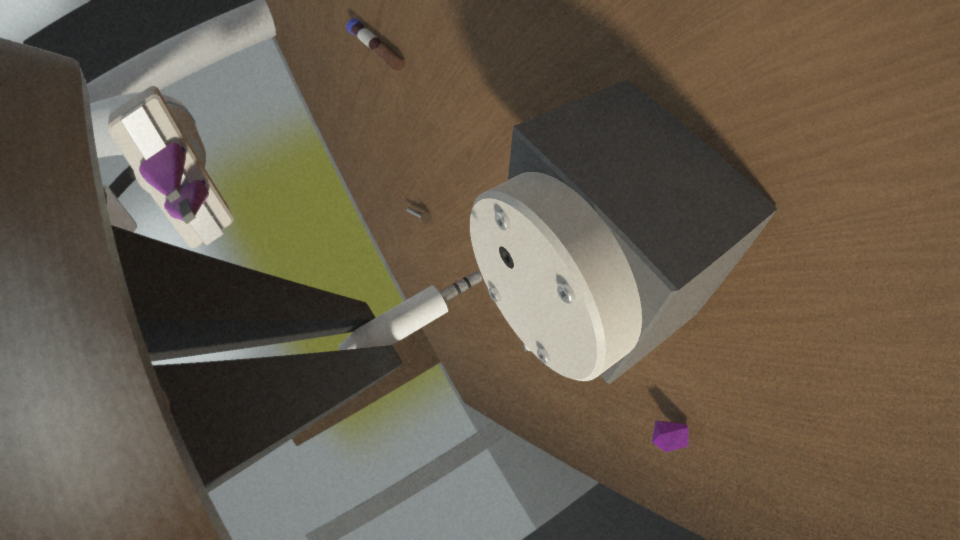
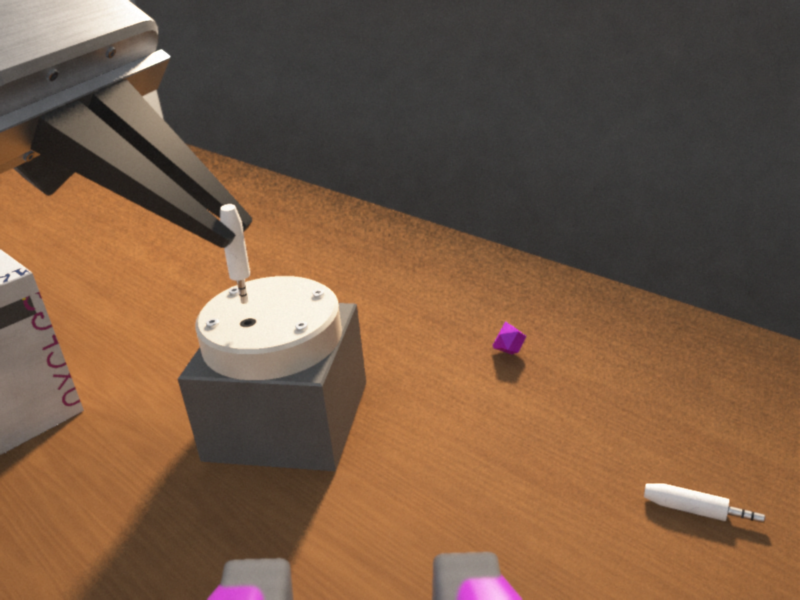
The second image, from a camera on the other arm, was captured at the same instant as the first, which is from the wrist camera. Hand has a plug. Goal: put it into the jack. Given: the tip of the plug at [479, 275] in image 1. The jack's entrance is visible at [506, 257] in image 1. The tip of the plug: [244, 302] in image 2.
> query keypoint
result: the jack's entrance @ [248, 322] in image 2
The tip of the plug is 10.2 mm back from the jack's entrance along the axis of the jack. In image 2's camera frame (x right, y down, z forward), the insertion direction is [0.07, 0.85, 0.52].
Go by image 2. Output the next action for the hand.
It's lined up and straight, so slide it straight in.

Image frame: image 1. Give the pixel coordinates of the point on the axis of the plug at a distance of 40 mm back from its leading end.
[361, 344]

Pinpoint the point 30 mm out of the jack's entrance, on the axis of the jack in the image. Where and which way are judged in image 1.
[421, 306]

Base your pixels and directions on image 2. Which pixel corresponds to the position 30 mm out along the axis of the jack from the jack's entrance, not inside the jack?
[235, 263]

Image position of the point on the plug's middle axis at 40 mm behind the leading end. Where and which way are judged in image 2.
[230, 220]

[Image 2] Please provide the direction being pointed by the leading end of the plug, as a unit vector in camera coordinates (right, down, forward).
[0.04, 0.85, 0.53]

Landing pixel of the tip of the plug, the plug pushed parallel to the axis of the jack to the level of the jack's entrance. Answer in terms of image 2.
[248, 322]

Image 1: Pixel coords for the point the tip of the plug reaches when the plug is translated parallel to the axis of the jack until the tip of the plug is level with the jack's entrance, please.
[507, 259]

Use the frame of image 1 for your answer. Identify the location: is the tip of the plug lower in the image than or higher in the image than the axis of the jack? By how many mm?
Lower, 1 mm
